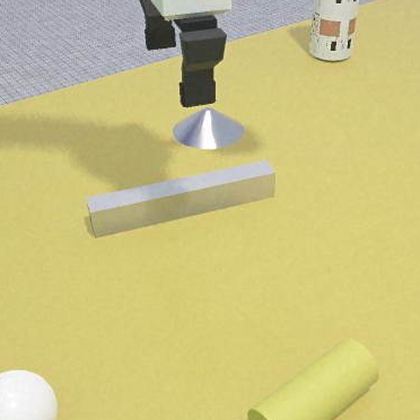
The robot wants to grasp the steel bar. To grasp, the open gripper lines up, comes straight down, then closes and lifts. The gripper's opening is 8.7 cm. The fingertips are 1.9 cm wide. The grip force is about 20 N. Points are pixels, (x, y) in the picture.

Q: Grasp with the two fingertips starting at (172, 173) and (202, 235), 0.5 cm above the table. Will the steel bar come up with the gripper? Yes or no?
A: Yes
